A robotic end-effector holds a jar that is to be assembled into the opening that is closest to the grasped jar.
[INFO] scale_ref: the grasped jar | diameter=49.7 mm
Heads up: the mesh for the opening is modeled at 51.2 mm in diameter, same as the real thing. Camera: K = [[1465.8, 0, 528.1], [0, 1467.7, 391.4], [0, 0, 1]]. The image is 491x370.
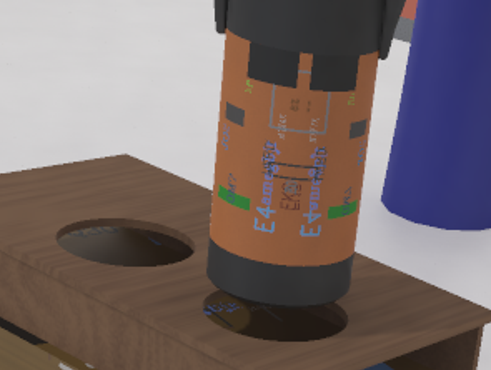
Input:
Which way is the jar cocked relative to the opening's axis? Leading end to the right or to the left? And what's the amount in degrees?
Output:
0.0 deg
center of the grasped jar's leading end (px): [278, 283]
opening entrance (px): [276, 311]
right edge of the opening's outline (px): [348, 319]
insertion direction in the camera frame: [-0.17, 0.90, 0.41]
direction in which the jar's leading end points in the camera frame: [-0.17, 0.90, 0.41]
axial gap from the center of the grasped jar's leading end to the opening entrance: 0.0111 m
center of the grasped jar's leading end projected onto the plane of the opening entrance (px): [275, 312]
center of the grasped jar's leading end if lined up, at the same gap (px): [279, 282]
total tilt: 0.0 deg
